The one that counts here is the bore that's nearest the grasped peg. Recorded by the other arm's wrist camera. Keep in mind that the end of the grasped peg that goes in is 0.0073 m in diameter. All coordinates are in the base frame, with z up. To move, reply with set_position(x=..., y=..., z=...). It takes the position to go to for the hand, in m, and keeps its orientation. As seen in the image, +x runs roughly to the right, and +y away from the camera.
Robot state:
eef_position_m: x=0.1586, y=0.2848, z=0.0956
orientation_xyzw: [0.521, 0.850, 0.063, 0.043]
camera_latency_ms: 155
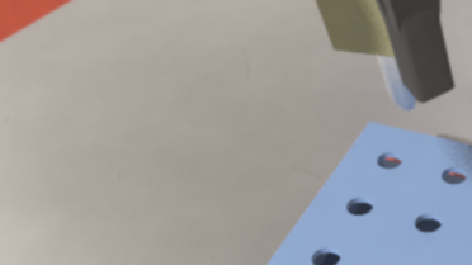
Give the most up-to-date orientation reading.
[0.521, 0.850, 0.063, 0.043]

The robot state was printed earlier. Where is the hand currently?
x=0.1586, y=0.2848, z=0.0956
